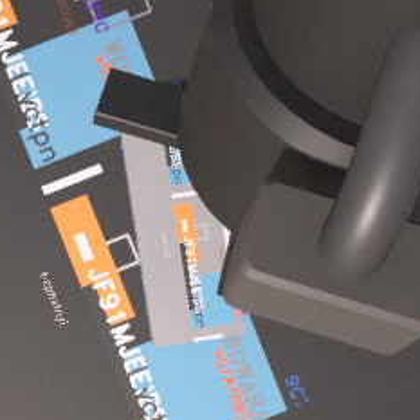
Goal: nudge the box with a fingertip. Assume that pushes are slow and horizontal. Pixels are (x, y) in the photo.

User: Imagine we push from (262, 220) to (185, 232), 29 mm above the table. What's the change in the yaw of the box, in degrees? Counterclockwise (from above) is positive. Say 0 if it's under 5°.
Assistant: 0
